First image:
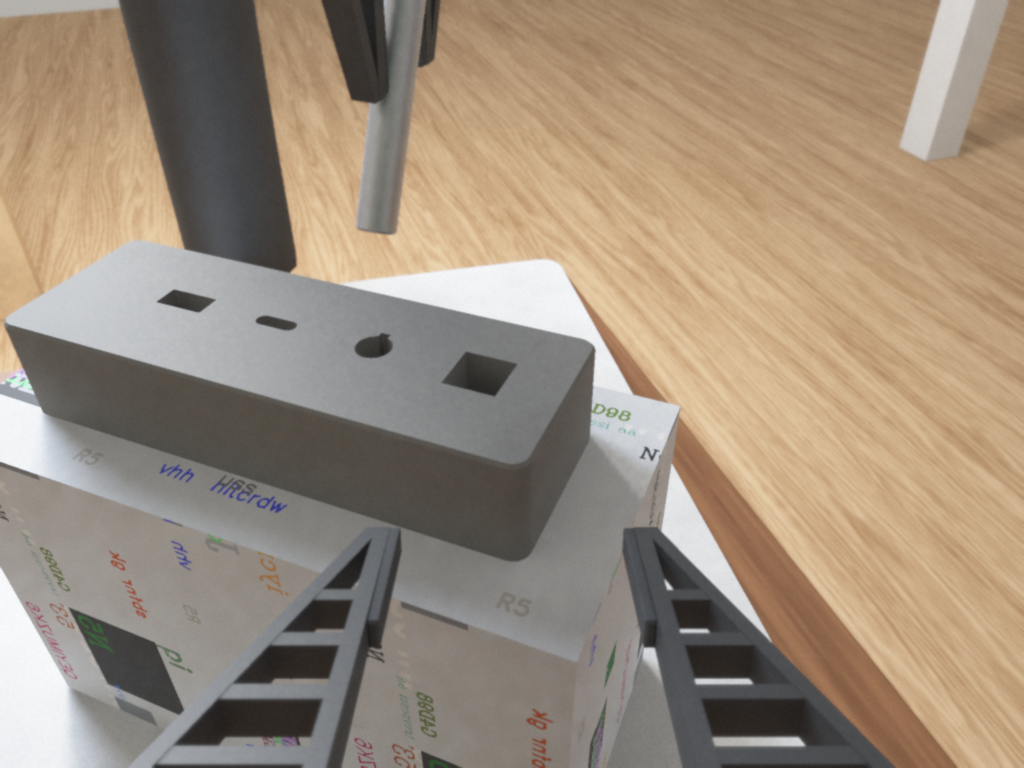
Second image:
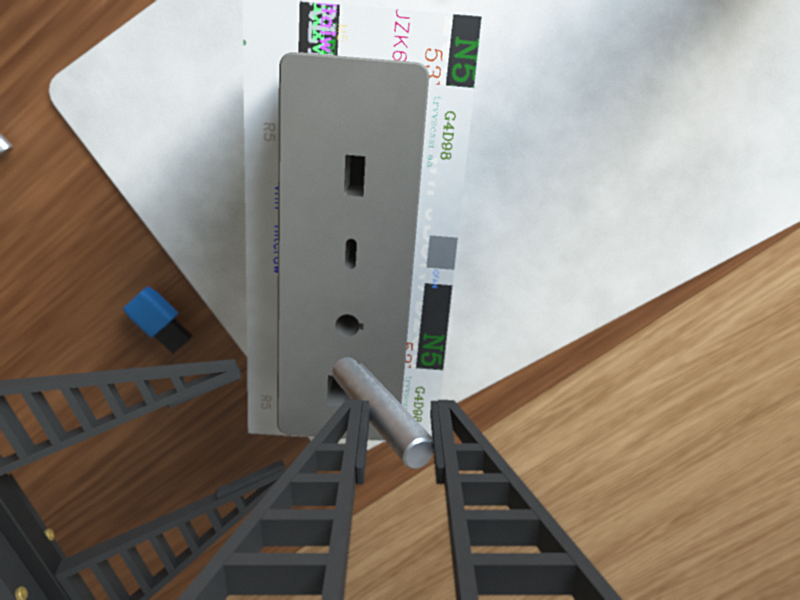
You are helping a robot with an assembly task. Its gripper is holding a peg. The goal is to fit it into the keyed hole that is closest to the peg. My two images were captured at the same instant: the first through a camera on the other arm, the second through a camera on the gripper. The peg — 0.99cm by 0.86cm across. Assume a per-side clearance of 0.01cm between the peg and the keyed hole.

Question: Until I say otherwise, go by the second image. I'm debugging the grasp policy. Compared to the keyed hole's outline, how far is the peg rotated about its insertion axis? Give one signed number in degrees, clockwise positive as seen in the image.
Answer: -4°
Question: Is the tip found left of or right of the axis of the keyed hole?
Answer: right
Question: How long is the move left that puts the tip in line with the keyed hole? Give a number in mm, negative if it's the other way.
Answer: 2.0
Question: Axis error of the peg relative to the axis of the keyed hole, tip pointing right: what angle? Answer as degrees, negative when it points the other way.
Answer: -26
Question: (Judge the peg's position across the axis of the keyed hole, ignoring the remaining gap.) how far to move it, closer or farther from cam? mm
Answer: closer, 2.8 mm
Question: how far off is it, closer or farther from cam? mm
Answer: farther, 2.8 mm
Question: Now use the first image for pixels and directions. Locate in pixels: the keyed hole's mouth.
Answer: (373, 347)
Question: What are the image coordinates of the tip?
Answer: (376, 232)
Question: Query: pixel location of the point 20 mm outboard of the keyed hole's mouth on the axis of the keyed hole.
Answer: (364, 270)
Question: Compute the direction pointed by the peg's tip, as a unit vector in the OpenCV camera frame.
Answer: [-0.15, 0.96, 0.22]
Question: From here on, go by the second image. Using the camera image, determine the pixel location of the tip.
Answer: (344, 369)
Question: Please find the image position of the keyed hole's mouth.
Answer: (347, 325)
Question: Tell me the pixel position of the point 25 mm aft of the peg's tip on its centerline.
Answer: (377, 406)
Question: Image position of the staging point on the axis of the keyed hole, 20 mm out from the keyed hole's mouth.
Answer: (342, 348)
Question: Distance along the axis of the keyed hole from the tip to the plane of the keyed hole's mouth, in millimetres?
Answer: 29.0 mm
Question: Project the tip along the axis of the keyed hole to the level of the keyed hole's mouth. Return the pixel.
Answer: (351, 333)
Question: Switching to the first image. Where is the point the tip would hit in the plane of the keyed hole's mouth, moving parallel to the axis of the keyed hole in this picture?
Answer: (389, 346)
